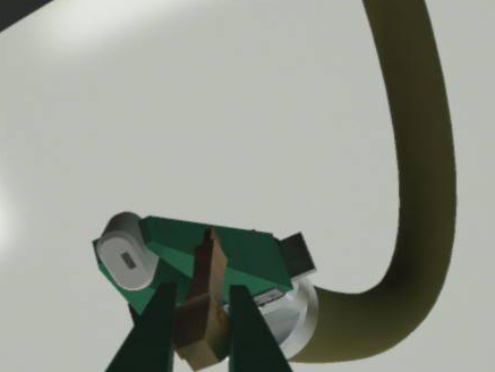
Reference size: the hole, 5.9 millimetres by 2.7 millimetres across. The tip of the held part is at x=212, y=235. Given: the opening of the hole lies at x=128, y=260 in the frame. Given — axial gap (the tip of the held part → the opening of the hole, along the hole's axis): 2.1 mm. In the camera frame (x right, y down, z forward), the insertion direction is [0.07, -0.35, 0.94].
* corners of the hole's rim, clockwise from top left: x=120, y=254, x=127, y=251, x=136, y=266, x=129, y=269
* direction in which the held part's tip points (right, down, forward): [0.06, -0.36, 0.93]
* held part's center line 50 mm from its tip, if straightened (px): x=200, y=334
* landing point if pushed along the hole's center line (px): x=213, y=232
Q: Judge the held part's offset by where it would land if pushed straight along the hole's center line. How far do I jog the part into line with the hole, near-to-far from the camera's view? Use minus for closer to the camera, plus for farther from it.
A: +16.9 mm
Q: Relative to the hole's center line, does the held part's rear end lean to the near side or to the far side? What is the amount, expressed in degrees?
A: far side, 1°
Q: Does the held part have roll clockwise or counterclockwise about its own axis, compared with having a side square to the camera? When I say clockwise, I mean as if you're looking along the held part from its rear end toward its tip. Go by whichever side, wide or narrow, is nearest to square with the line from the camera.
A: counterclockwise
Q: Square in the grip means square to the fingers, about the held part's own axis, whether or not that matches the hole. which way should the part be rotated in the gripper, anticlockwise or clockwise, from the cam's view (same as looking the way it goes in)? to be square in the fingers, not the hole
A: clockwise
